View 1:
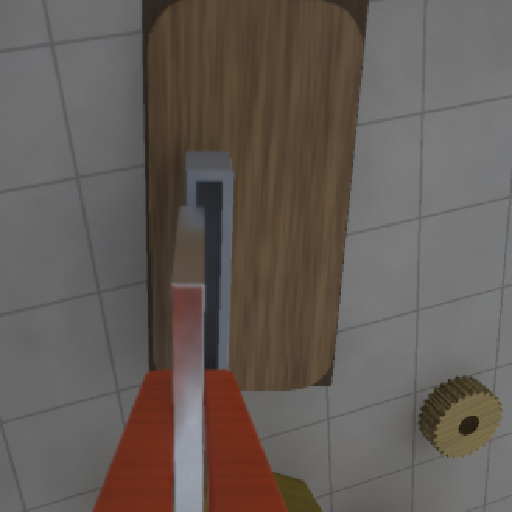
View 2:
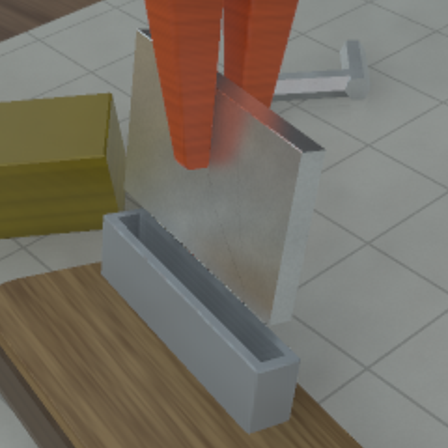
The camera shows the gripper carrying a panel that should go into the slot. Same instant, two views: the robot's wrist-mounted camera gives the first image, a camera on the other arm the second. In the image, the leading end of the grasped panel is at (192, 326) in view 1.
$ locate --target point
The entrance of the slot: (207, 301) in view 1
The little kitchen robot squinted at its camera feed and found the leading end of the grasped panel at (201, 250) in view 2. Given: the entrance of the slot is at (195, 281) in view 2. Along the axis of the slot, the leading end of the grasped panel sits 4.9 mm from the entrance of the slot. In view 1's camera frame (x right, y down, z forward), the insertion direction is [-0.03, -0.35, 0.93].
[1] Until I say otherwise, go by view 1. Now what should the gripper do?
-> Move the panel 3.9 mm to the right and 4.2 mm nearer to the camera. Then guide it straight in.
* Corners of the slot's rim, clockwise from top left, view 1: (195, 180), (222, 180), (217, 406), (194, 406)
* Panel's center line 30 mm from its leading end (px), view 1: (189, 402)
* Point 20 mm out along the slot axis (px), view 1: (210, 344)
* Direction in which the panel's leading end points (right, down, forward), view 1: [-0.01, -0.35, 0.94]
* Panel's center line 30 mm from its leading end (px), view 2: (217, 127)
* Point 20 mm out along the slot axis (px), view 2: (203, 203)
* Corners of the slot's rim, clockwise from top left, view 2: (116, 217), (139, 213), (285, 355), (261, 362)
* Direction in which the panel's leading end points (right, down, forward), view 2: [-0.20, 0.79, 0.58]
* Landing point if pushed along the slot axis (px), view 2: (199, 268)
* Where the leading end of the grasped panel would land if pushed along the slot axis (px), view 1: (192, 316)
